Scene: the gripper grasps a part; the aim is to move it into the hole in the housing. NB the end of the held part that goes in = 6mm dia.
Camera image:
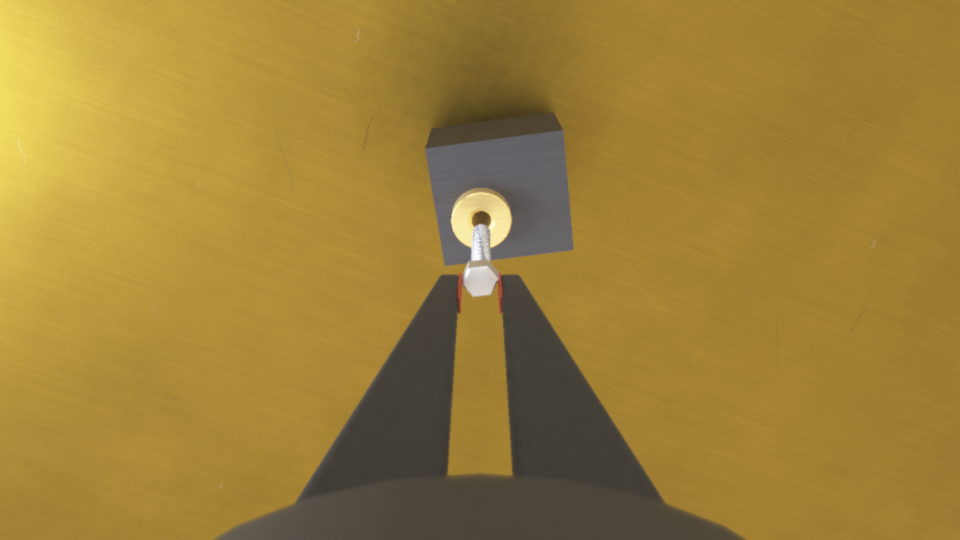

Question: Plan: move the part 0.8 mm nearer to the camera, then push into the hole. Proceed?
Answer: Not yet. Tilt the part's back end 4° nearer to the camera, pivoting on its tip. Then make that move, and push it straight in.
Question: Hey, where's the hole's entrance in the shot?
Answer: [481, 221]
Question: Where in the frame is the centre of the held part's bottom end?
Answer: [481, 232]
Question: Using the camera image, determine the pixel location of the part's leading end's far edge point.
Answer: [481, 240]
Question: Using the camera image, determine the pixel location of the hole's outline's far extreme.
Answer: [481, 231]
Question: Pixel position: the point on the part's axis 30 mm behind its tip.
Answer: [480, 275]
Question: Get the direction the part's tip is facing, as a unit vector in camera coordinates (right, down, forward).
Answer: [0.02, -0.46, 0.89]
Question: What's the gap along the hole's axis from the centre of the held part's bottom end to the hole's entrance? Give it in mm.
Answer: 8.0 mm
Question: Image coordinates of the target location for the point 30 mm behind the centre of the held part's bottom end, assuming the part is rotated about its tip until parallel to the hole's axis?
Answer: [481, 268]
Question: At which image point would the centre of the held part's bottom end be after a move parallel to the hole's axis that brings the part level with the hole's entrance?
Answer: [481, 224]
